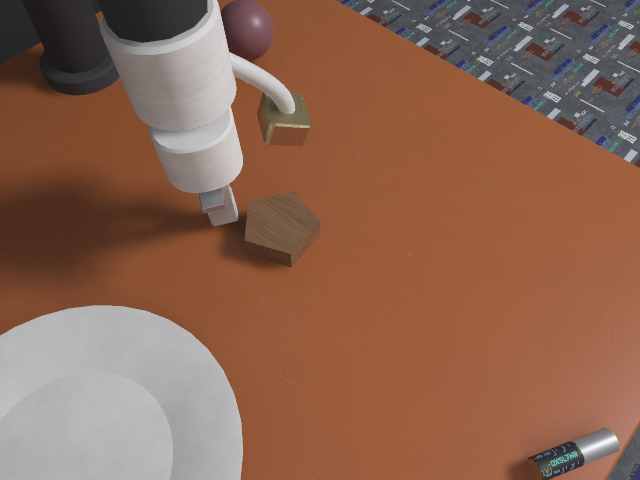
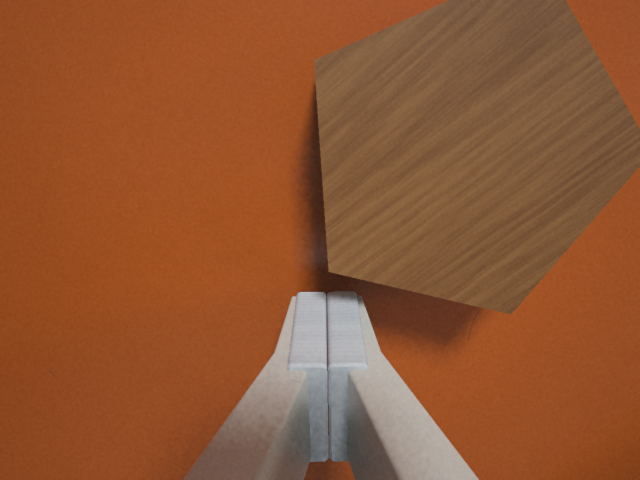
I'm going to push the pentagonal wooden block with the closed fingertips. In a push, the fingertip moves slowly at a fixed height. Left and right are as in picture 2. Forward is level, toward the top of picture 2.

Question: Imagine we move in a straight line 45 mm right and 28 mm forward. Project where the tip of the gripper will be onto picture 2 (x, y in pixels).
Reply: (503, 239)

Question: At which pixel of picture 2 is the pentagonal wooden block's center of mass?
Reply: (450, 158)

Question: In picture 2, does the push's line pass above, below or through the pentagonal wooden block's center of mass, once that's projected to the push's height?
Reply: Below it

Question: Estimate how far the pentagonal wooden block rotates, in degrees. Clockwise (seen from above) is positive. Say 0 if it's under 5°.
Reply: -28

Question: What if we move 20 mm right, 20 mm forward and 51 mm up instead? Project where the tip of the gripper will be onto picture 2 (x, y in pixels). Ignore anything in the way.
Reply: (474, 400)
